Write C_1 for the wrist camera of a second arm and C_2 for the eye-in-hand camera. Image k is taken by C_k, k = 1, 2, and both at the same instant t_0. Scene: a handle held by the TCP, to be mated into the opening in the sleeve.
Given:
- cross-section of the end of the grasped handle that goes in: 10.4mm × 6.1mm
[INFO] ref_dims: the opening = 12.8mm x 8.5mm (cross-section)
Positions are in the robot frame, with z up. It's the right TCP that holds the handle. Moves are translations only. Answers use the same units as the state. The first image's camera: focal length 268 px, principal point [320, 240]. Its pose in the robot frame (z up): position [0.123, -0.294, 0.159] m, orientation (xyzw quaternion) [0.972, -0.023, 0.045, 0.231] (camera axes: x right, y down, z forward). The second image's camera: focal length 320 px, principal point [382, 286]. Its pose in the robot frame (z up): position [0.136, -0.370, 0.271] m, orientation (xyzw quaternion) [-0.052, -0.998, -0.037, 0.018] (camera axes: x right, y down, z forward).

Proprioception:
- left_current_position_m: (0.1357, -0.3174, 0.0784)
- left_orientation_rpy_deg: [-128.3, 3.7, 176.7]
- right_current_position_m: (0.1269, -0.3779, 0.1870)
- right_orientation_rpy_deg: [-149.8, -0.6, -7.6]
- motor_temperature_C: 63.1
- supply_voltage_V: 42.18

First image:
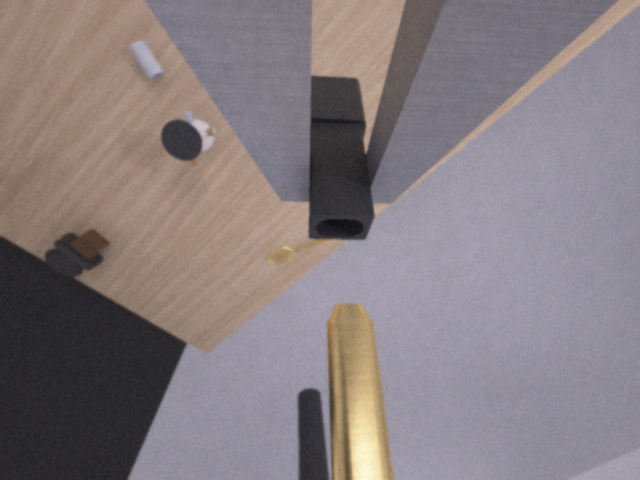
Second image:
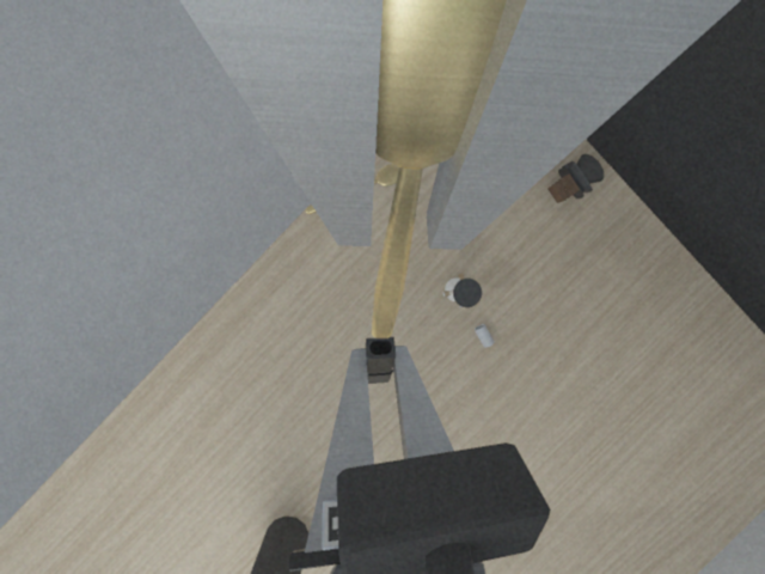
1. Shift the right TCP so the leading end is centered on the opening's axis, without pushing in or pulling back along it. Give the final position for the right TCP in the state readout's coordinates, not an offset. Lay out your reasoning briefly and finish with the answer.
Now at (0.1269, -0.3779, 0.1870)
Move by (-0.0010, 0.0002, 0.0001)
x: 0.1269 - 0.0010 = 0.1259
y: -0.3779 + 0.0002 = -0.3777
z: 0.1870 + 0.0001 = 0.1871
=> (0.1259, -0.3777, 0.1871)
